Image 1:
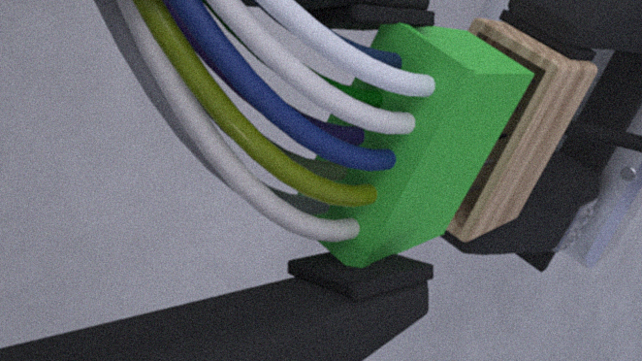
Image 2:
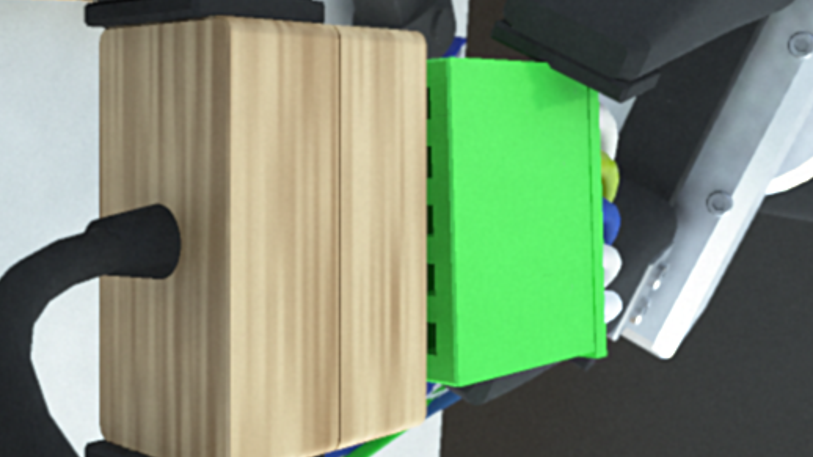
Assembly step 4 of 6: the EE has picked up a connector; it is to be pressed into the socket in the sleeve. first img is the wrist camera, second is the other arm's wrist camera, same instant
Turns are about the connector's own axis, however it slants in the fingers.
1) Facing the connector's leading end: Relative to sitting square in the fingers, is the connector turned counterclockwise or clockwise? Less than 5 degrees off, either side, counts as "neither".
Counterclockwise
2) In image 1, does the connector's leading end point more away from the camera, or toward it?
Away
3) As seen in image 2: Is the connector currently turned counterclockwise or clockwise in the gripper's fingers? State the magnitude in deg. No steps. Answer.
31 degrees counterclockwise
